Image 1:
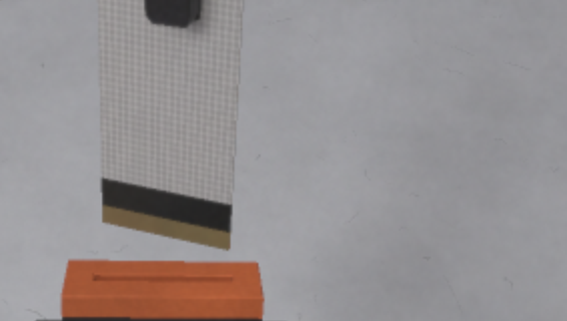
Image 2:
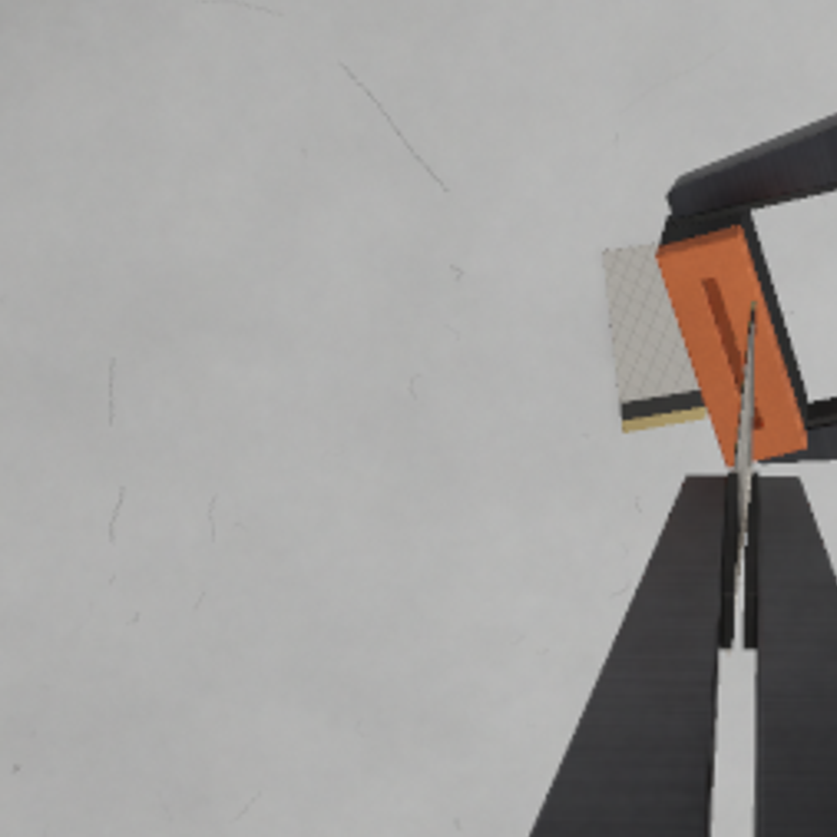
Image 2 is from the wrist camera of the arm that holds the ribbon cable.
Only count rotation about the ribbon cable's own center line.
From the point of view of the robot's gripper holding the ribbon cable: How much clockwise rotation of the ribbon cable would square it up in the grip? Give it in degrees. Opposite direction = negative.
-4.2

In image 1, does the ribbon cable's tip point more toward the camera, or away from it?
Away

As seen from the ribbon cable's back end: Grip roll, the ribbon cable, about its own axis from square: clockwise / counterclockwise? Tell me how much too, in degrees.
4.2° clockwise

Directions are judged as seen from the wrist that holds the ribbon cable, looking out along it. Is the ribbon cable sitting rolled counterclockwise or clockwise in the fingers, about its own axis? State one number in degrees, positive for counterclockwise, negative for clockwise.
-4.2

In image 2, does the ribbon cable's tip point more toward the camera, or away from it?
Away
